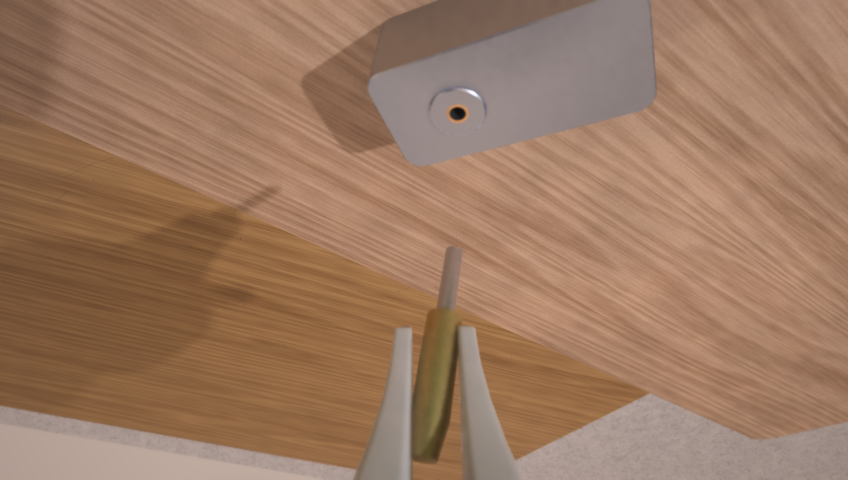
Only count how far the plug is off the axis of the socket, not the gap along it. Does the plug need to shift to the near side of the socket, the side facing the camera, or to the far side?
near
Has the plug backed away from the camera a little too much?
Yes
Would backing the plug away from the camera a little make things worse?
Yes
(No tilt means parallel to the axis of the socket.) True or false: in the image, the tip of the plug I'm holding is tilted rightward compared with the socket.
True
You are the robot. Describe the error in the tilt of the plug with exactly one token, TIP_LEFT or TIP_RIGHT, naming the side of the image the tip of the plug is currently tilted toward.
TIP_RIGHT
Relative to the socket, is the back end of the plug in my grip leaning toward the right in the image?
No
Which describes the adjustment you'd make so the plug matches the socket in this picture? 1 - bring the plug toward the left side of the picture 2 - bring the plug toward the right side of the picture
1
